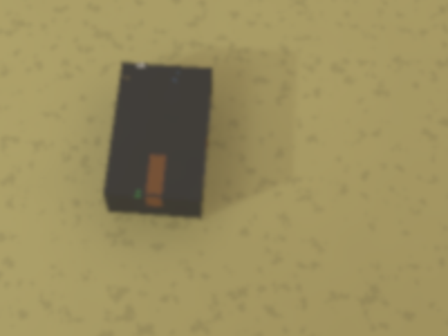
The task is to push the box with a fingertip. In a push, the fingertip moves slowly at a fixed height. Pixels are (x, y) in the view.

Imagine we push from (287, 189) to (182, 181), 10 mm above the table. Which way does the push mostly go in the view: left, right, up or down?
left

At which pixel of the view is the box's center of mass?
(160, 138)

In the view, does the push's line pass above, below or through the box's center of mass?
Below it

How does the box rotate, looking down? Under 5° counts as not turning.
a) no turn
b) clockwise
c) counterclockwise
b
